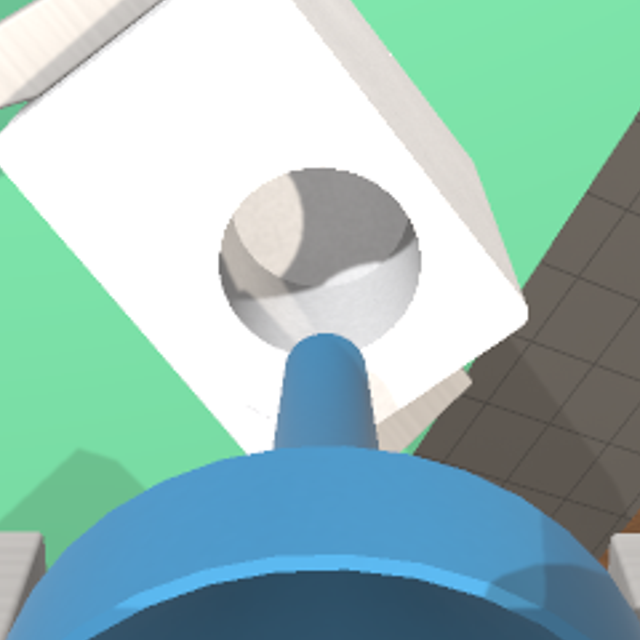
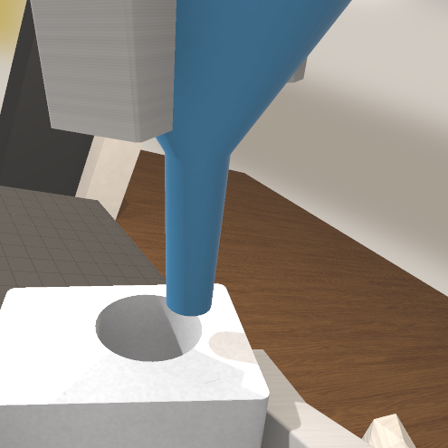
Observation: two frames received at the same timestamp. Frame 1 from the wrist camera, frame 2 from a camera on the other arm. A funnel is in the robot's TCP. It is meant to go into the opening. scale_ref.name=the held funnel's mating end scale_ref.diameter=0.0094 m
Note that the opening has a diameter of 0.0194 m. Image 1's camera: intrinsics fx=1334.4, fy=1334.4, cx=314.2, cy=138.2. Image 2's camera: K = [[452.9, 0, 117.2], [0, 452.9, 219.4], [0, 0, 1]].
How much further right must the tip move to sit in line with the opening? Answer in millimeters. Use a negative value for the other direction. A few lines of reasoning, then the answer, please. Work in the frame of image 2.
Tip at [188, 302], opening at [148, 324]
Gap along the axis ≈ 7.5 mm
Pushed straight in, it lands at [186, 338]
Its miss has a component of 38.7 px right
Scale that way ≈ 5.65 px/mm
Offset = 38.7 / 5.65 = 6.8 mm
So: -6.8
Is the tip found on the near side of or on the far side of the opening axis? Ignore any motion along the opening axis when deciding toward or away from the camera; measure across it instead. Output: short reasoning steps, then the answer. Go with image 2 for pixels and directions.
Image 2: tip at [188, 302], opening at [148, 324]
Image 1: tip at [325, 370], opening at [319, 264]
Let g be the gap along the axis, d the offset away from image 2's camera, and s the offset to the right in image 2
s ≈ 6.8 mm
In image 2 it looks 3.8 mm out along the axis: 0.79 g + 0.61 d - 0.03 s = 3.8
In image 1 it looks 0.6 mm across the axis (right is positive): 0.87 d + 0.5 s = 0.6
Solving: g = 7.6 mm, d = -3.2 mm
So: near side
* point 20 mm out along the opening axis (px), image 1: [318, 353]
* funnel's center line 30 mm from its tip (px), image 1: [326, 558]
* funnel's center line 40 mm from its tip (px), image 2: [203, 47]
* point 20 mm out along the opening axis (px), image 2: [149, 225]
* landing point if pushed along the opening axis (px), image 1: [325, 337]
